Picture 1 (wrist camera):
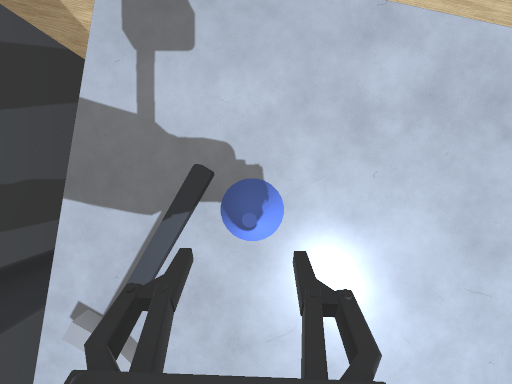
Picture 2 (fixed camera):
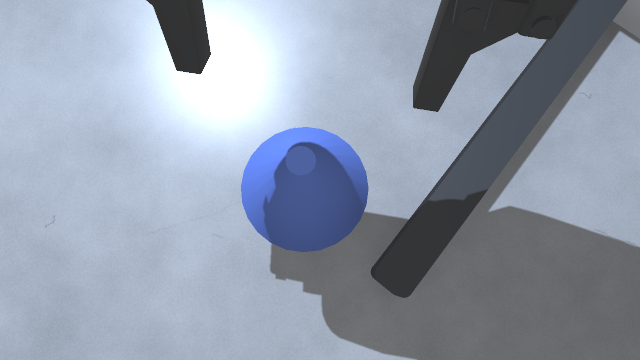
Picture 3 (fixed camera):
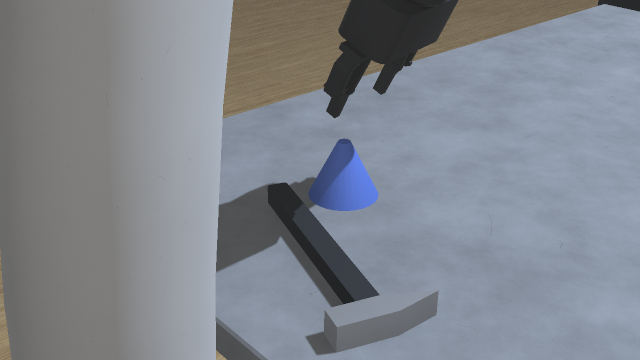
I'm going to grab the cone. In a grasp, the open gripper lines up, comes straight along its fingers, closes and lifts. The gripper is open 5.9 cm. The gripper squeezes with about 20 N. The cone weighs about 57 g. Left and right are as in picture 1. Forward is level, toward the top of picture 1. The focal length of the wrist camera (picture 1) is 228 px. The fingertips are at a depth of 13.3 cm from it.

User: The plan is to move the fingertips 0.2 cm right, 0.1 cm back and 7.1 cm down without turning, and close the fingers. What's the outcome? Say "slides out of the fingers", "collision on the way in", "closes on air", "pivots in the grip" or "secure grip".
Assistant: slides out of the fingers
